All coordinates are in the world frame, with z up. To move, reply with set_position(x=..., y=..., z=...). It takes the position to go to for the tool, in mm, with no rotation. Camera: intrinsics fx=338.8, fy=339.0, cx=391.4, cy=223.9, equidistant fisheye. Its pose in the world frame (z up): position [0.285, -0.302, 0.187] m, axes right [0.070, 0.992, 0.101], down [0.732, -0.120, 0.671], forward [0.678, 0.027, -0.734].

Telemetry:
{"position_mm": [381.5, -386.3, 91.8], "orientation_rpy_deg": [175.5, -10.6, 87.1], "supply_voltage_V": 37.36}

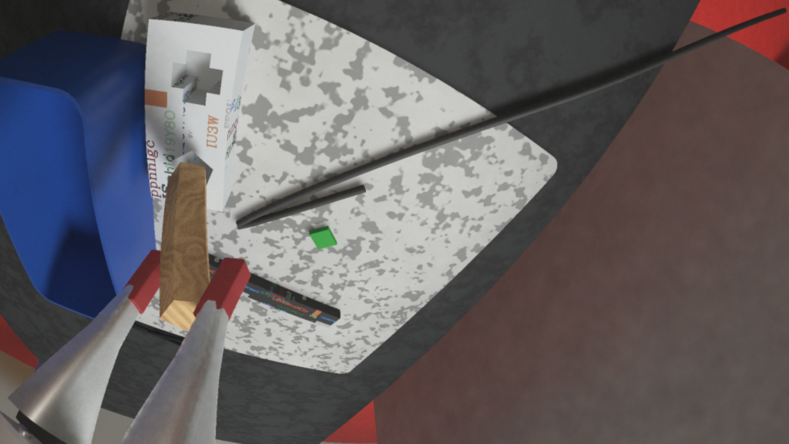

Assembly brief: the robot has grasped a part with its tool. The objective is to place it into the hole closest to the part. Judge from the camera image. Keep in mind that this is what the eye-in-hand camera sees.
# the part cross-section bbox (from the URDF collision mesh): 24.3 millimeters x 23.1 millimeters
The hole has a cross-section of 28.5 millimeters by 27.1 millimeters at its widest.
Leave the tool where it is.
set_position(x=381.5, y=-386.3, z=91.8)
